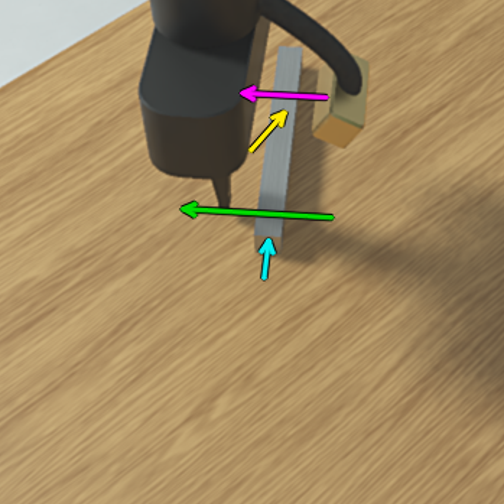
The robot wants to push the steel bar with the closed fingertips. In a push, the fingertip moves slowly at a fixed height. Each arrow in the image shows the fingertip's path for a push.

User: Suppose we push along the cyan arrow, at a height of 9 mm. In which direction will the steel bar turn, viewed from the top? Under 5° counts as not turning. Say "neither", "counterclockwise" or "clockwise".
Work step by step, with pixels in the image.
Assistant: The push goes from (264, 278) to (268, 240).
In the image, it goes mostly up.
The center of mass is at (280, 144).
The push's line passes through the center of mass.
Pushing up, through the center of mass, slides it with almost no turn.
Answer: neither
